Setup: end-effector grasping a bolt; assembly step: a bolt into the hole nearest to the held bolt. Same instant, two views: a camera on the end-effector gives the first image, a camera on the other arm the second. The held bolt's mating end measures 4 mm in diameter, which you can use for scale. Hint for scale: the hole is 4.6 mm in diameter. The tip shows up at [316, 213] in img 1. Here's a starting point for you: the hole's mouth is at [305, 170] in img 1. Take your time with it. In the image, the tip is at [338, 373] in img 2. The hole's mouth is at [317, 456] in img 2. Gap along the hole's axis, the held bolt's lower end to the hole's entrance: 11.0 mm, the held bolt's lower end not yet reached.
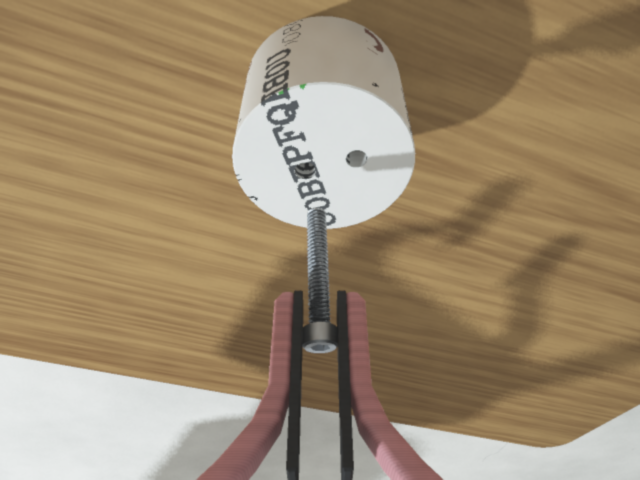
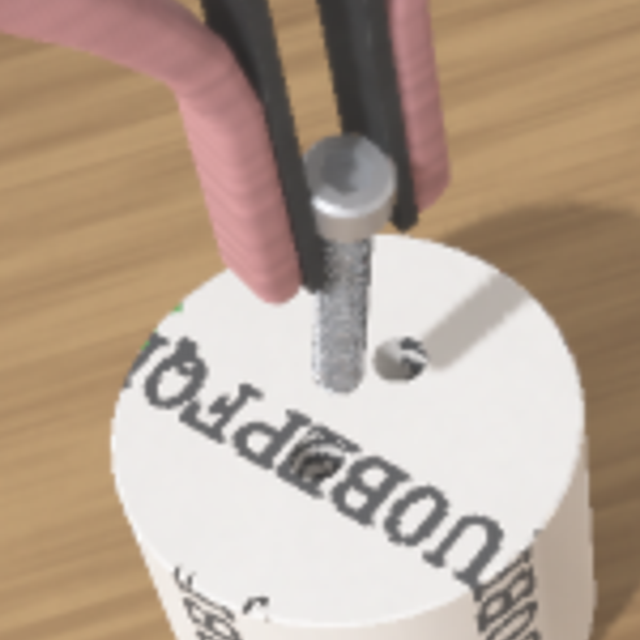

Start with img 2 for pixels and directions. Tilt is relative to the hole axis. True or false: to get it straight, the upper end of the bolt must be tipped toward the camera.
False
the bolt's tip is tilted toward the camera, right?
no
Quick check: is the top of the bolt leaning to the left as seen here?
No.
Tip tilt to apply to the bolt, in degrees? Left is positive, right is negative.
-7°
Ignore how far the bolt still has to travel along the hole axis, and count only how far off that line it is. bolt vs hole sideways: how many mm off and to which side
3.0 mm, right
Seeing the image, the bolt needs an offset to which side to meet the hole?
The left
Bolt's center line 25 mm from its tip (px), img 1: [319, 330]
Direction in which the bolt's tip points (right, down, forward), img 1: [-0.03, -0.85, 0.52]
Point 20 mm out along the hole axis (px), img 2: [279, 302]
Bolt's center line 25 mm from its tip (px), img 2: [346, 197]
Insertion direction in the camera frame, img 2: [0.06, 0.48, 0.88]
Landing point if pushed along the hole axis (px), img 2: [356, 454]
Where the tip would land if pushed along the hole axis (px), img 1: [316, 177]
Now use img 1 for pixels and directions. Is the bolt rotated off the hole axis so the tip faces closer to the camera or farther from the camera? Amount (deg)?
Closer, 12°
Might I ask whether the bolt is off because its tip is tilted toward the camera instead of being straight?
Yes
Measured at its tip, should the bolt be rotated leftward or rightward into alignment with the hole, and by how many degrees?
Rightward, 2°
